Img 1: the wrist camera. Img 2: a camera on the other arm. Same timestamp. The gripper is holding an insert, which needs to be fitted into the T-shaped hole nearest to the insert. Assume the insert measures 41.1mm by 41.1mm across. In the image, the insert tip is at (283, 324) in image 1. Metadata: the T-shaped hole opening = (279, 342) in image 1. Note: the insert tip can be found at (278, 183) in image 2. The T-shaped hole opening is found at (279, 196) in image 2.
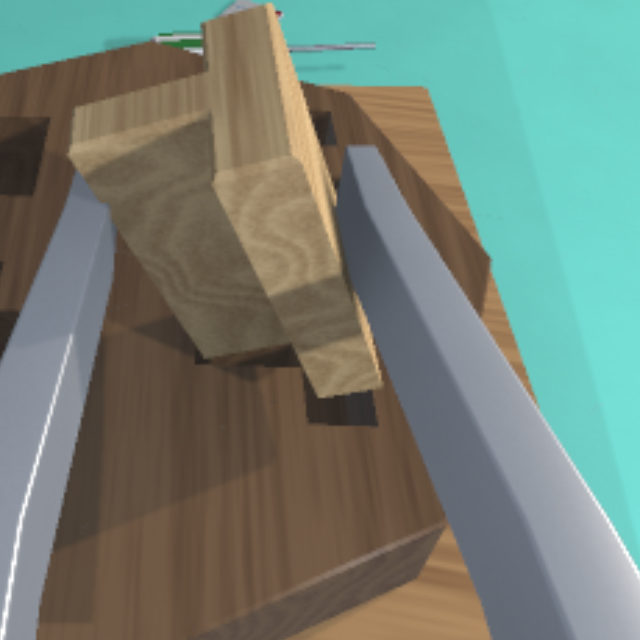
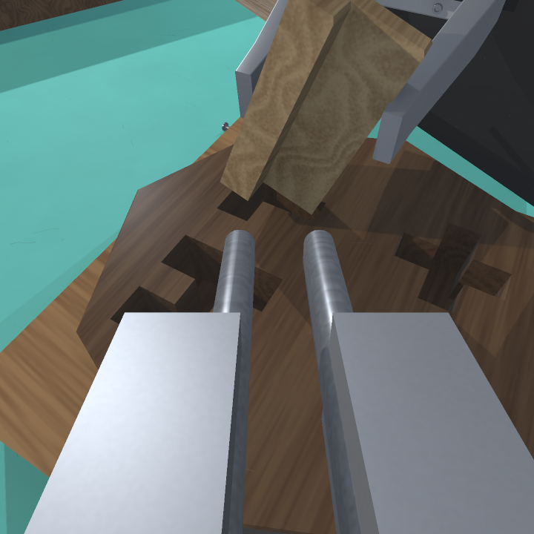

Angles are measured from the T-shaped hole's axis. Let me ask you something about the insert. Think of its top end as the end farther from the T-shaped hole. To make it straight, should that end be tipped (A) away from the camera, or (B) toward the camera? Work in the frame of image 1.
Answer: A
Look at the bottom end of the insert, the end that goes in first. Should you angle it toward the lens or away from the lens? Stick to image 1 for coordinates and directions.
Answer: toward
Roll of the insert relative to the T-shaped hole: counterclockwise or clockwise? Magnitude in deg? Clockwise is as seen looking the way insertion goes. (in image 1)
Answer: 2° counterclockwise
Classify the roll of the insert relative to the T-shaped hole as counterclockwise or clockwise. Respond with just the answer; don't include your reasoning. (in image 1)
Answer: Counterclockwise
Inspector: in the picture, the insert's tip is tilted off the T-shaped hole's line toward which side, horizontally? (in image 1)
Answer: Right
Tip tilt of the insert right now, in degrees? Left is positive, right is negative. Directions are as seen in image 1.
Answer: -18°
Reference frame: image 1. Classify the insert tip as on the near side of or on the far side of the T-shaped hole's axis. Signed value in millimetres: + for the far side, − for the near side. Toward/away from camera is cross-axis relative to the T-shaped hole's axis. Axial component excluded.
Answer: +0.3
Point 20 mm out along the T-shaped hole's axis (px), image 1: (286, 295)
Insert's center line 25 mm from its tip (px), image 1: (257, 271)
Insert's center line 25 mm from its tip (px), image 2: (299, 145)
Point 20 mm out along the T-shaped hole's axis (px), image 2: (280, 163)
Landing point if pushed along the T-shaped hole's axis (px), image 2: (278, 196)
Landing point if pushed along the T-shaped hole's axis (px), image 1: (280, 342)
